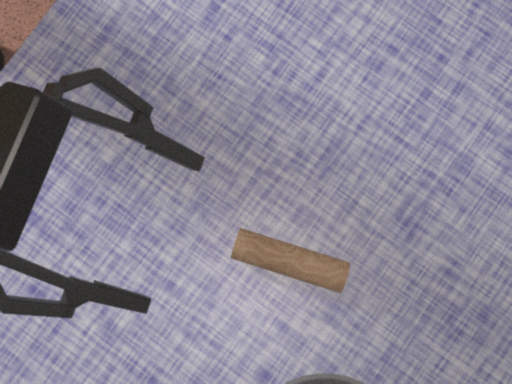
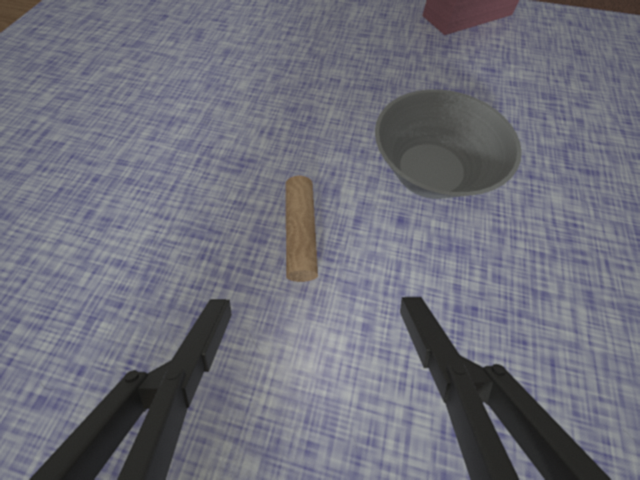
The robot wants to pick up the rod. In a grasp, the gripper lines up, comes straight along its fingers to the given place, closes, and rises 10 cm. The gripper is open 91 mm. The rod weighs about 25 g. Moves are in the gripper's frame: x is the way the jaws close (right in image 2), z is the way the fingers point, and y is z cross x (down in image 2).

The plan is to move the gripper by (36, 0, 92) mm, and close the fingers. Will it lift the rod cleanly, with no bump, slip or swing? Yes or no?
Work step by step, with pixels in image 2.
Open fingertips: (303, 240) and (415, 239)
Their height above the table: 14 mm
Way in: a finger hits the rod at (299, 258).
Answer: No

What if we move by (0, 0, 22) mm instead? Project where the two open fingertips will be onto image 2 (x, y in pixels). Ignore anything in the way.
(240, 285) and (391, 283)

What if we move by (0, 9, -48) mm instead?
(204, 395) and (428, 391)

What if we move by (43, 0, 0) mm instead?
(310, 305) and (478, 303)

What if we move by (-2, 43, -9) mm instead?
(231, 380) and (393, 377)
